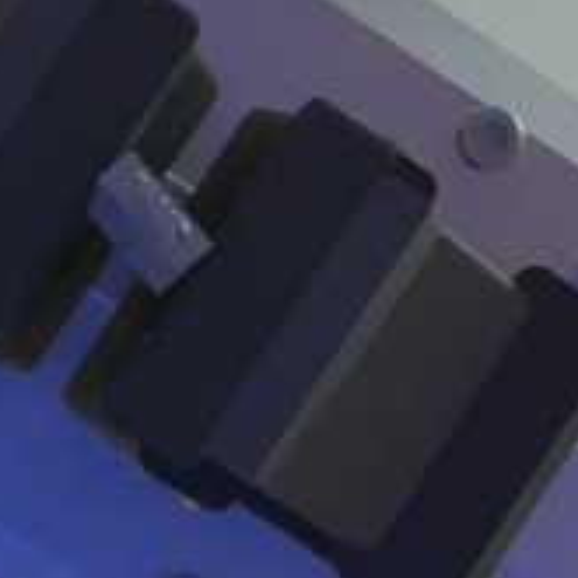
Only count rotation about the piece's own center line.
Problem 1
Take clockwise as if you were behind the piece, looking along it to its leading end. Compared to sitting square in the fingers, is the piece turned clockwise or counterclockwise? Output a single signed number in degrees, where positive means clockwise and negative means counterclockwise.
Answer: -16
